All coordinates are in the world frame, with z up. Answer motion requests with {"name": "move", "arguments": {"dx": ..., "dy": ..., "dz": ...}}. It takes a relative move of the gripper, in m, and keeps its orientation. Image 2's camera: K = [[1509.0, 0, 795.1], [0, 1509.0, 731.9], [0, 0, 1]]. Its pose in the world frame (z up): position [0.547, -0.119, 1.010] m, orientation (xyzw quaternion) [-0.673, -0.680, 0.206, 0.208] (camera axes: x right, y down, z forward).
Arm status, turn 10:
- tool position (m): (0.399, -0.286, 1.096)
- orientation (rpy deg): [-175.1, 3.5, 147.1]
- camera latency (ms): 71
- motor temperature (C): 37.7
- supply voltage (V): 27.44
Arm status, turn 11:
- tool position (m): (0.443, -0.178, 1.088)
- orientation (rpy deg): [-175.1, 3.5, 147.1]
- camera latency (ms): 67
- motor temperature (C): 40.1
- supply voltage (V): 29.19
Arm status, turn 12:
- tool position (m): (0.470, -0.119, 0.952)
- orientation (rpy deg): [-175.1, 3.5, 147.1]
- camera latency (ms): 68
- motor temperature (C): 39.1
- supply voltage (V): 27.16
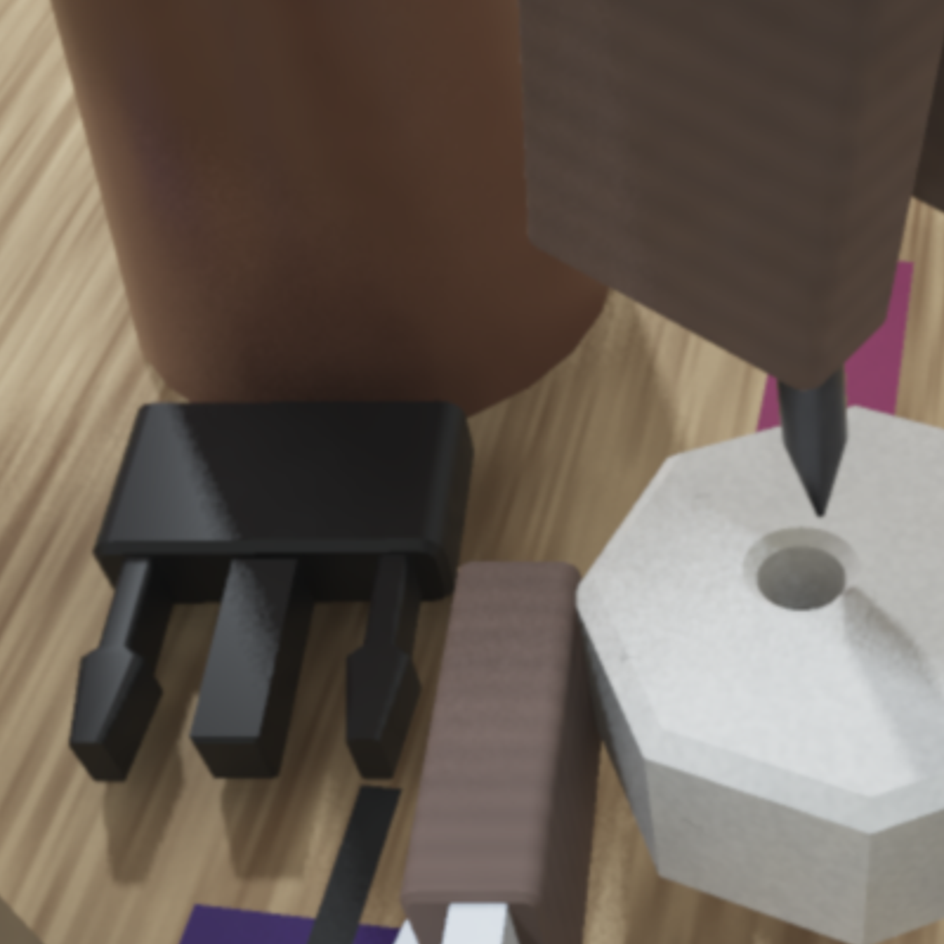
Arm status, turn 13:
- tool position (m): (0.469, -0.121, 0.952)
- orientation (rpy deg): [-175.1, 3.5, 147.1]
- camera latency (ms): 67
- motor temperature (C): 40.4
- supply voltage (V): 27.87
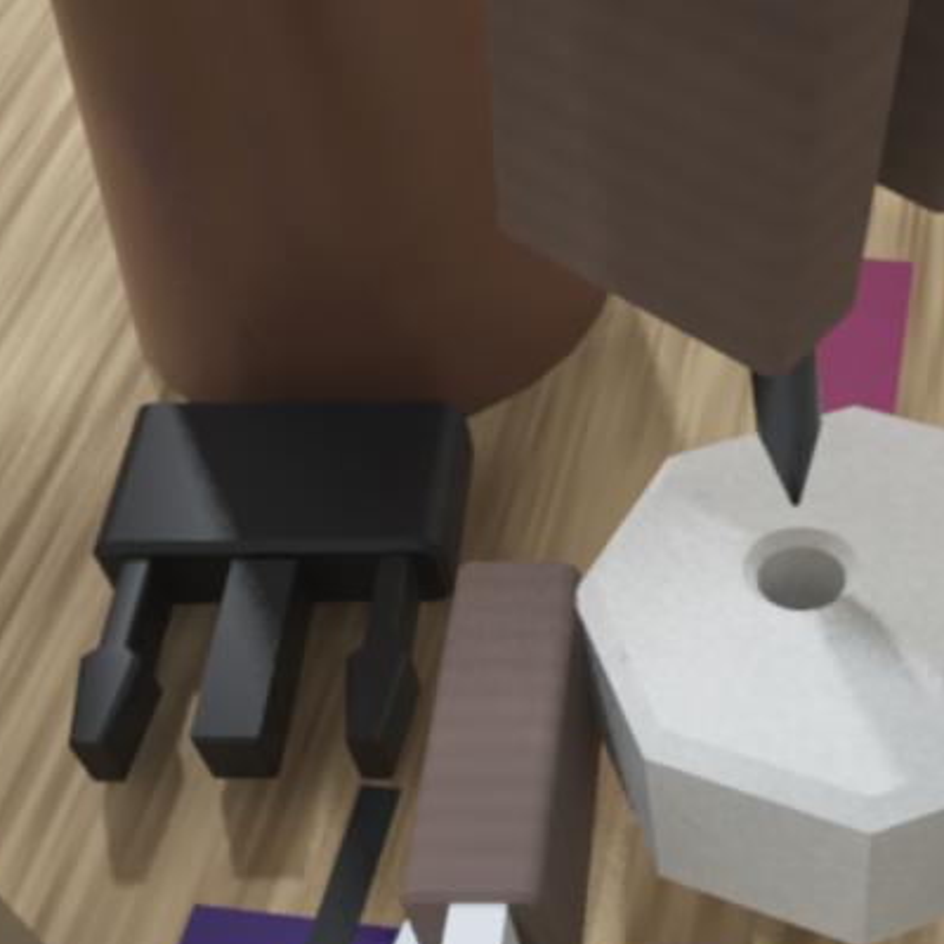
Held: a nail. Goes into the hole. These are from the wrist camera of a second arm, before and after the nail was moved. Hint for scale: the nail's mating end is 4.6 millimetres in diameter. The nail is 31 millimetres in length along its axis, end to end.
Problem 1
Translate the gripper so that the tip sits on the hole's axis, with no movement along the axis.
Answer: {"name": "move", "arguments": {"dx": 0.004, "dy": 0.000, "dz": 0.000}}
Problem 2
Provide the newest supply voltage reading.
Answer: 27.87 V
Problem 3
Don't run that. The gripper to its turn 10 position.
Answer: {"name": "move", "arguments": {"dx": -0.070, "dy": -0.165, "dz": 0.144}}
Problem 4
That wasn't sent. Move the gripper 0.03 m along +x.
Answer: {"name": "move", "arguments": {"dx": 0.030, "dy": 0.000, "dz": 0.000}}
